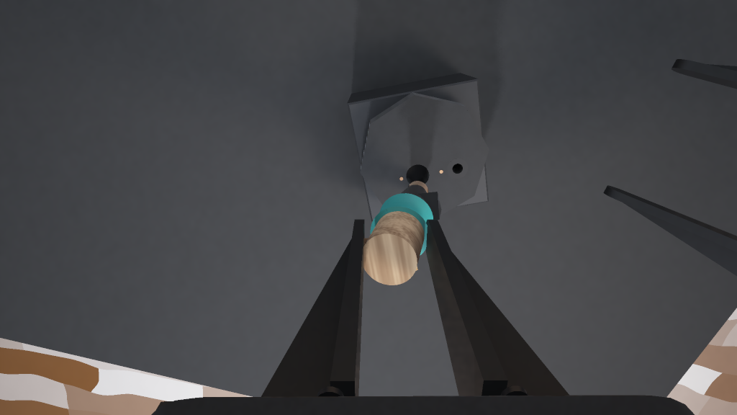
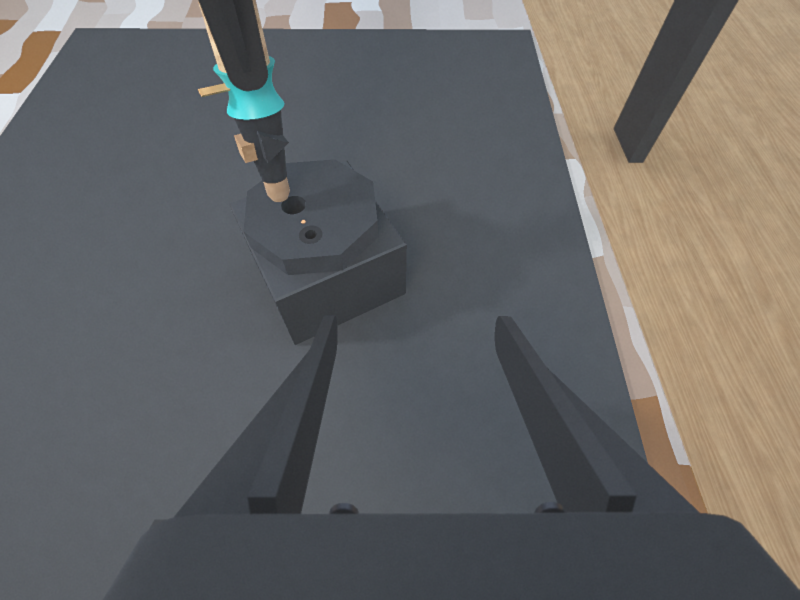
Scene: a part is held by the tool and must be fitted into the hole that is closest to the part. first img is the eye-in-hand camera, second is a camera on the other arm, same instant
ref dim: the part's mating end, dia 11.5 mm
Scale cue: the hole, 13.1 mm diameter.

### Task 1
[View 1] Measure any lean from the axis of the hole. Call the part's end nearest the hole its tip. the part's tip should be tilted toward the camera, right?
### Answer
yes
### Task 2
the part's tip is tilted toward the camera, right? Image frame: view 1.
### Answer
no
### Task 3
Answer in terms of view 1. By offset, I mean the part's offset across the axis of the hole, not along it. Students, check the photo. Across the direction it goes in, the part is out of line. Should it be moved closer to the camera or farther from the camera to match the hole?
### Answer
Closer
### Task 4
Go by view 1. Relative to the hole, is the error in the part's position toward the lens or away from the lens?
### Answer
Away from the lens
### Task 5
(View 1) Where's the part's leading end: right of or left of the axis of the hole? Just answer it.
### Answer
left
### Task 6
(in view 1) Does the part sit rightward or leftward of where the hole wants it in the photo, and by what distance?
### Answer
Leftward, 1.9 mm
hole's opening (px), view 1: (417,175)
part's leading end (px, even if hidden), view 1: (418,189)
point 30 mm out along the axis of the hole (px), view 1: (423,193)
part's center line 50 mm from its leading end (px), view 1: (404,222)
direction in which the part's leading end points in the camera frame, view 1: [0.21, -0.33, 0.92]
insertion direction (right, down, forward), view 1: [-0.02, -0.37, 0.93]
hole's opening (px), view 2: (293,204)
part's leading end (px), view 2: (280,197)
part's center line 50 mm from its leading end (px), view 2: (253,97)
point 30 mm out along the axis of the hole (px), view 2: (280,160)
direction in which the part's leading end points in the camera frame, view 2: [0.04, 0.70, 0.71]
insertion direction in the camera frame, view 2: [0.00, 0.52, 0.85]
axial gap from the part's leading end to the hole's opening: 7.1 mm
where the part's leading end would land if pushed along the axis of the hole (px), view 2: (283,207)
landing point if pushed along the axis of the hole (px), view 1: (417,185)
